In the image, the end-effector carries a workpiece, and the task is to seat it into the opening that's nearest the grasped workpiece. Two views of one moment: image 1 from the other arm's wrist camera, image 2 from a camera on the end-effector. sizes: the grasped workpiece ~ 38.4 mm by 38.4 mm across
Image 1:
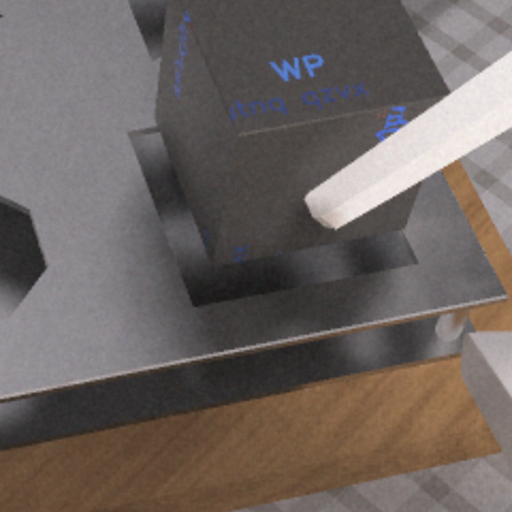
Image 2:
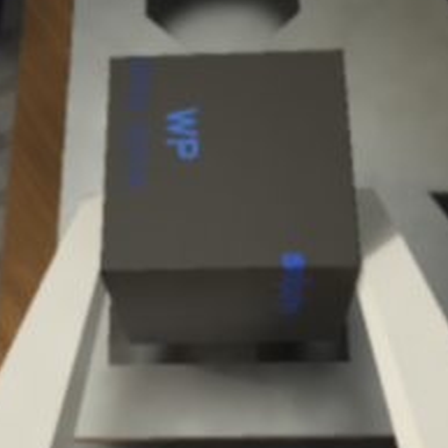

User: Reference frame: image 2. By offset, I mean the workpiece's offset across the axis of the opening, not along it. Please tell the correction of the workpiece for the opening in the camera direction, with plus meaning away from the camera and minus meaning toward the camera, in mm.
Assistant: +1.2 mm
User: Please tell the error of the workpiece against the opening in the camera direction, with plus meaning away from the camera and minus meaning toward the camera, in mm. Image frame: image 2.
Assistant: -1.2 mm
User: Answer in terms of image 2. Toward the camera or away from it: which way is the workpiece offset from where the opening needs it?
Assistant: Toward
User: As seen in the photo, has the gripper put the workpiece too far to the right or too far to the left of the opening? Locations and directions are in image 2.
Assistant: It has put it too far to the right.
